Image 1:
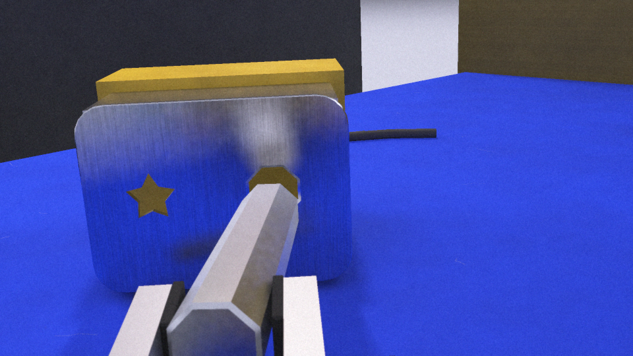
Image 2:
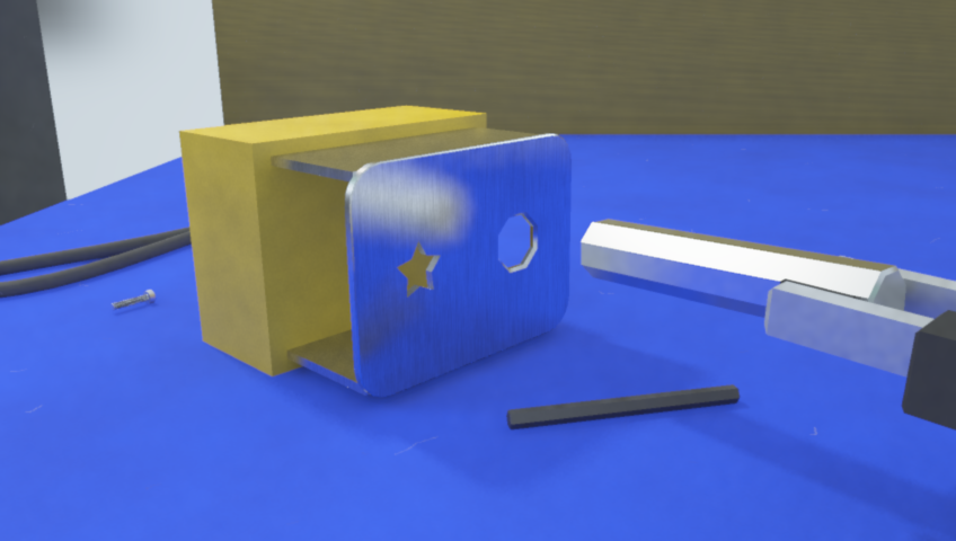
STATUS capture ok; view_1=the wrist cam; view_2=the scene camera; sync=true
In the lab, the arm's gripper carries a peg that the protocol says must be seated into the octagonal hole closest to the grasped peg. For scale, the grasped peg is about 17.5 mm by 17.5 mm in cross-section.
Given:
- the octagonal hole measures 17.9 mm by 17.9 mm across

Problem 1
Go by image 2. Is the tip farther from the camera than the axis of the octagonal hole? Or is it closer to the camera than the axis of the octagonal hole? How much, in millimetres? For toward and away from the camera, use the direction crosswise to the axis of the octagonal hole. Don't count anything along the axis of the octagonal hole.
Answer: Closer, 1.6 mm

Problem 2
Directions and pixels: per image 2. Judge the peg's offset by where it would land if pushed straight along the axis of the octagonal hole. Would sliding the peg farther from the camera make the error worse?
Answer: No

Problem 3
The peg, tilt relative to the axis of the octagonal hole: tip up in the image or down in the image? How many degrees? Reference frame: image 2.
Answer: Down, 1 deg

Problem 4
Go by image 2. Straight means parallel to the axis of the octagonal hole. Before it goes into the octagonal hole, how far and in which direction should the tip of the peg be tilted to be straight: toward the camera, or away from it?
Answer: 6° toward the camera

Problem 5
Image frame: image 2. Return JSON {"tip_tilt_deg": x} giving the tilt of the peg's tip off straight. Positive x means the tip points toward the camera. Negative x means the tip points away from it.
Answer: {"tip_tilt_deg": -6}
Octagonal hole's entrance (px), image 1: (273, 191)
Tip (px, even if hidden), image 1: (270, 210)
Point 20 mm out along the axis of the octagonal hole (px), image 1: (272, 208)
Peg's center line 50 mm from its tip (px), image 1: (247, 267)
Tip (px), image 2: (598, 247)
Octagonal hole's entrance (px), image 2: (518, 242)
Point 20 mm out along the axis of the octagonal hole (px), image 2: (563, 252)
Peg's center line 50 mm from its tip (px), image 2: (737, 275)
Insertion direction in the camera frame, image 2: [-0.71, -0.19, 0.68]
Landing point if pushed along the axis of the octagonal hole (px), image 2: (517, 230)
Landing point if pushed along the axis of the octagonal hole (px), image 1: (272, 180)

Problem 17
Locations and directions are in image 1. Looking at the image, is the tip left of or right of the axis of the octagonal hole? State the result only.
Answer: Left

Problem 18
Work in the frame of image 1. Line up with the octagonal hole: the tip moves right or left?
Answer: Right

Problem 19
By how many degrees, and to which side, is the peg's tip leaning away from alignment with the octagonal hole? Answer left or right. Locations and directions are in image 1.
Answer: 6 degrees, right

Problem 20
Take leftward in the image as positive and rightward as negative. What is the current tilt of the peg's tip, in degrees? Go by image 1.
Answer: -6°
